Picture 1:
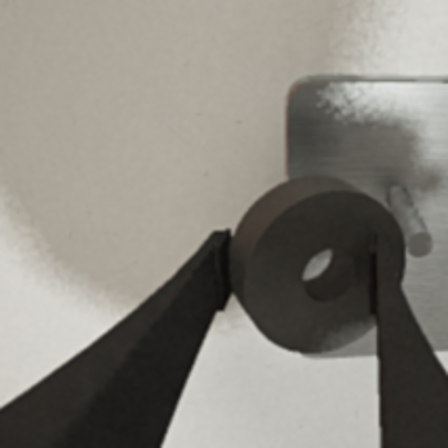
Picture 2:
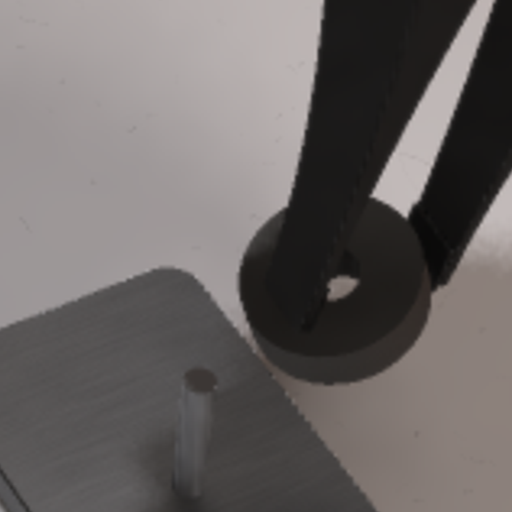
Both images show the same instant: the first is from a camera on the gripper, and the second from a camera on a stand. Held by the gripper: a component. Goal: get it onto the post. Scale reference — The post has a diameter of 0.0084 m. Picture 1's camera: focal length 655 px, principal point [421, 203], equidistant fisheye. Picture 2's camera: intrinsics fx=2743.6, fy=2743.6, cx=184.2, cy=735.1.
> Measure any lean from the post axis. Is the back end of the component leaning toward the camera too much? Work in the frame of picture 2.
Yes
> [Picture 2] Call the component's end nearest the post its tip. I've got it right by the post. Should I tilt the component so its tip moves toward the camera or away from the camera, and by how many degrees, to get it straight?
Tip toward the camera, 15°
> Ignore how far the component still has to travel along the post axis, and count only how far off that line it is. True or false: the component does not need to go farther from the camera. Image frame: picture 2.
True
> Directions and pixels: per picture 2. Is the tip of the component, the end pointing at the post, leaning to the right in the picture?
Yes
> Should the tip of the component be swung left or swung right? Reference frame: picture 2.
It should be swung left.
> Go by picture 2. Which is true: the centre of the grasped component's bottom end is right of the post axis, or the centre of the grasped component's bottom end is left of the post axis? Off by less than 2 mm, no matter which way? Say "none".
Right
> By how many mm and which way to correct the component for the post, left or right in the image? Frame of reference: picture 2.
31.0 mm left
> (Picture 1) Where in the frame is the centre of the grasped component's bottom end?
[307, 255]
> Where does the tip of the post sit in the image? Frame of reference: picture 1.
[420, 245]
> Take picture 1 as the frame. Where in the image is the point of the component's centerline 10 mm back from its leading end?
[322, 269]
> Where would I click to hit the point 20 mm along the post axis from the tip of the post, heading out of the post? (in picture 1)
[434, 276]
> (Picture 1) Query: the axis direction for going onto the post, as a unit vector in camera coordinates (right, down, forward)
[-0.20, -0.37, 0.91]
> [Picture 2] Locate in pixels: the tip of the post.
[199, 380]
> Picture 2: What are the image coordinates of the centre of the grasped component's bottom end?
[340, 303]
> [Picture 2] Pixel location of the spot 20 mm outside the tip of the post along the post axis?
[206, 325]
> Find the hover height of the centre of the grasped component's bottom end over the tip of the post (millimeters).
16.7 mm
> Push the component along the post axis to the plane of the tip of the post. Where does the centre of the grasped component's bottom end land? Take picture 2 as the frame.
[331, 349]
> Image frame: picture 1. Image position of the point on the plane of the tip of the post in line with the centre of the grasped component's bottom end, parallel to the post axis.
[304, 229]
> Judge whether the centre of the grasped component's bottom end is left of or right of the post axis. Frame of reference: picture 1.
Left
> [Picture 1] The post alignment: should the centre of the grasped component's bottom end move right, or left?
Right
